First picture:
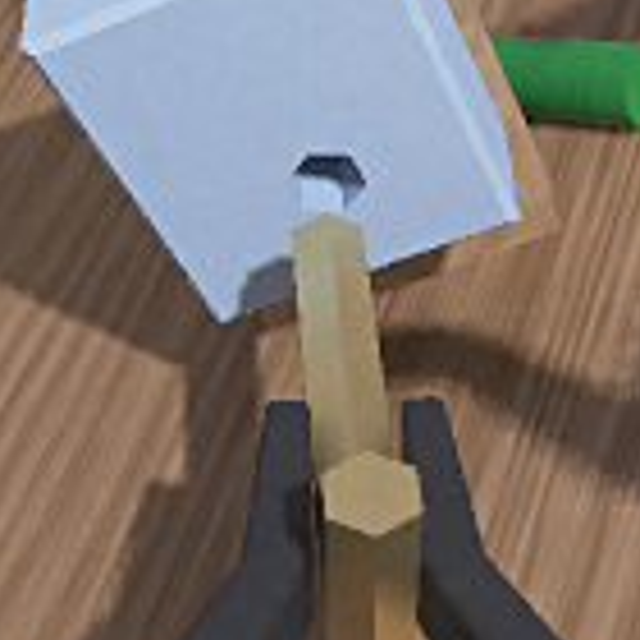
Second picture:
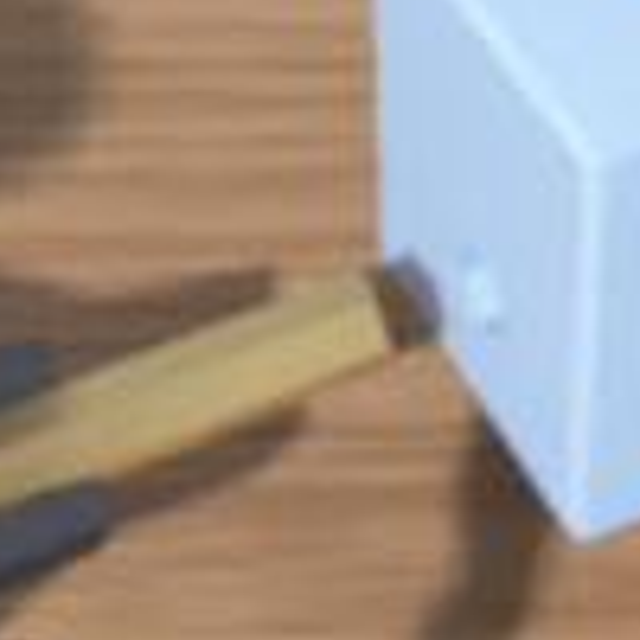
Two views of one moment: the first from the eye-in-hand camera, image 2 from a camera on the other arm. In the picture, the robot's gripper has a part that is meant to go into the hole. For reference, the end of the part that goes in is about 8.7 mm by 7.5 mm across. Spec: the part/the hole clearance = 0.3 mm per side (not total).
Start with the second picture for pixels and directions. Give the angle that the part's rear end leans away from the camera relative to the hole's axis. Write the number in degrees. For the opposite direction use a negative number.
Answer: -1
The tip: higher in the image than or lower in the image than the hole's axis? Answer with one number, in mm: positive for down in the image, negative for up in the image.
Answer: -1
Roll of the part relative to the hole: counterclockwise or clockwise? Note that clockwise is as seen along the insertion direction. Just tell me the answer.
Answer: clockwise
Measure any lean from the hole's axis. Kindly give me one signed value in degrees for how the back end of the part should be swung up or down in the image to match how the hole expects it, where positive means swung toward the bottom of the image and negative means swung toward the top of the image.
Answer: -2°
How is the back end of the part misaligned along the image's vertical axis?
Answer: Tilted down
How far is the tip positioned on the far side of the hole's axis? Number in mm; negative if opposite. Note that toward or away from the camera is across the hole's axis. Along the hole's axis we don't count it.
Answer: -1
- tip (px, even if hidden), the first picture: [326, 240]
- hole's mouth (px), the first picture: [326, 183]
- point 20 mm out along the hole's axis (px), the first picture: [334, 310]
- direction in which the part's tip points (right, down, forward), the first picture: [-0.07, -0.73, 0.67]
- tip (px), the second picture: [371, 318]
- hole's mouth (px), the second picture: [480, 286]
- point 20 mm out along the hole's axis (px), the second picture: [266, 364]
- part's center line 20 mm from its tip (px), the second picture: [156, 404]
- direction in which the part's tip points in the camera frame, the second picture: [0.89, -0.38, 0.26]
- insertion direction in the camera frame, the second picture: [0.90, -0.36, 0.24]
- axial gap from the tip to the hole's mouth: 10 mm
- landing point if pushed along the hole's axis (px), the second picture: [480, 279]
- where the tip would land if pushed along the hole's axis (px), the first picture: [322, 177]
